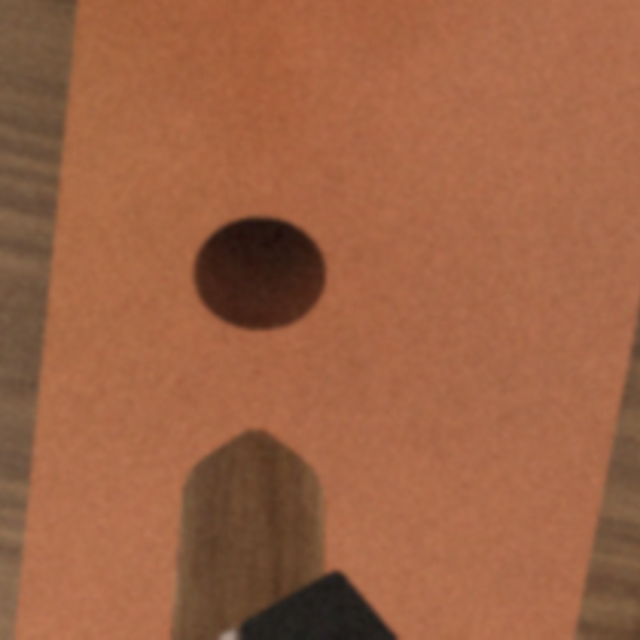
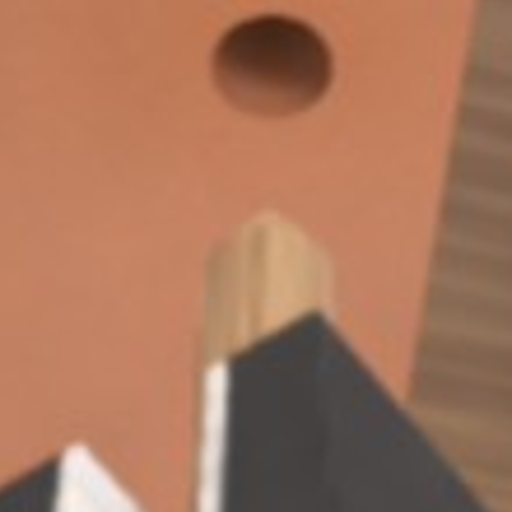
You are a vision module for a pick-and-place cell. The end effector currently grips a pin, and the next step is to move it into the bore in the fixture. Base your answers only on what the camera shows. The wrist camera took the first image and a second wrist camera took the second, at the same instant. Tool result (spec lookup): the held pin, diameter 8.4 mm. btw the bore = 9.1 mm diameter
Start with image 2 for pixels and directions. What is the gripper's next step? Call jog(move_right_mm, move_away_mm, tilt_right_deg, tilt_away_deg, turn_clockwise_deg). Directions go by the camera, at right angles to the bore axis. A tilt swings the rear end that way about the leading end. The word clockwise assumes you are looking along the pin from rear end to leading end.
jog(0.1, 0.1, 0, 0, 0)
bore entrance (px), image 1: [259, 274]
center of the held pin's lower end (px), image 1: [254, 449]
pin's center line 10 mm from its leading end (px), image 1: [251, 554]
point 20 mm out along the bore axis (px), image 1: [253, 451]
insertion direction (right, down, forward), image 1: [-0.02, -0.38, 0.93]
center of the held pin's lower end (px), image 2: [268, 231]
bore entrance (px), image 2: [271, 67]
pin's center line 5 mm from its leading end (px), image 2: [267, 279]
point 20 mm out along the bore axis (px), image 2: [269, 234]
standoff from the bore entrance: 20 mm
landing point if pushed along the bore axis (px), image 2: [270, 66]
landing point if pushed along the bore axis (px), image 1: [260, 275]

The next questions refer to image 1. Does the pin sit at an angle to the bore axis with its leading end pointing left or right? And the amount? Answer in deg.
0°
